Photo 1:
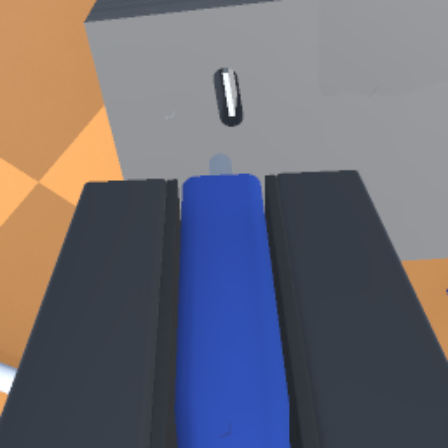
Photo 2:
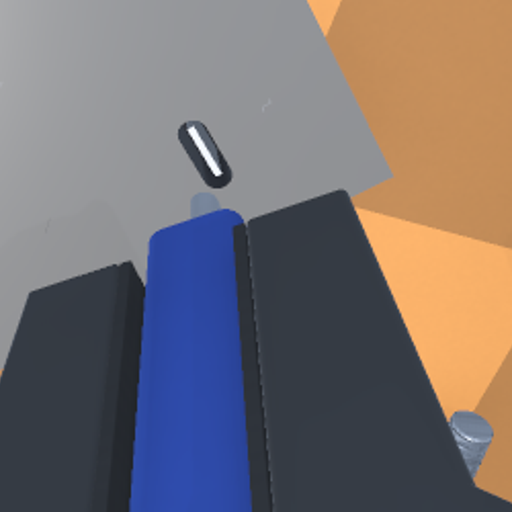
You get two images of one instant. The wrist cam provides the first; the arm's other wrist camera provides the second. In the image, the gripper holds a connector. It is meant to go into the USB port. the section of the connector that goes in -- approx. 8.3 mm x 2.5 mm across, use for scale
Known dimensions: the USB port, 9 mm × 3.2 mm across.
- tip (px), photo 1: x=221, y=183
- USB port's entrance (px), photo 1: x=228, y=97
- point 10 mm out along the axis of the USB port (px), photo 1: x=224, y=138
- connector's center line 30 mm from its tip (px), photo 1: x=232, y=410
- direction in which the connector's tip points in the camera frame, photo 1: [-0.01, -0.47, 0.88]
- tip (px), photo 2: x=216, y=227
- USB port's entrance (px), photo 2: x=205, y=155
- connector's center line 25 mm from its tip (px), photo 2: x=224, y=445
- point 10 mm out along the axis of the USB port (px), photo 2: x=215, y=202
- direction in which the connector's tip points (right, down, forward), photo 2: [-0.01, -0.47, 0.88]
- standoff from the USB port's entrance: 16.9 mm
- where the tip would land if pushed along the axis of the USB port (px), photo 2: x=199, y=143
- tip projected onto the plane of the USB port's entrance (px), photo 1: x=229, y=108
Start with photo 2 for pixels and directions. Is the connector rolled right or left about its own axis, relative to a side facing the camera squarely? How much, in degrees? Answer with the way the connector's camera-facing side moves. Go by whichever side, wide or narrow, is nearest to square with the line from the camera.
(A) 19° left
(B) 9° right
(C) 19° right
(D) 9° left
A
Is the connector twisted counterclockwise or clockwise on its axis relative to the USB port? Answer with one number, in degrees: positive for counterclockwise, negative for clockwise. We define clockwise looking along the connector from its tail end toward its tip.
-6
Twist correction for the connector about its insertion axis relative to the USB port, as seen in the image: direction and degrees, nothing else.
counterclockwise 6°
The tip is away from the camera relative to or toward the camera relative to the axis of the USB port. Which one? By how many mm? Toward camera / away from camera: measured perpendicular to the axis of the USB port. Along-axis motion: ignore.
toward, 1.6 mm
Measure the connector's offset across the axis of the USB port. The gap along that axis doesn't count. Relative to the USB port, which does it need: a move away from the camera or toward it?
away
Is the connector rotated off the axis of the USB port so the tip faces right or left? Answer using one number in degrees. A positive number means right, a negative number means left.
5
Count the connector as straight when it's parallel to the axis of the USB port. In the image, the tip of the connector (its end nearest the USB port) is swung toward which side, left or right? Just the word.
right
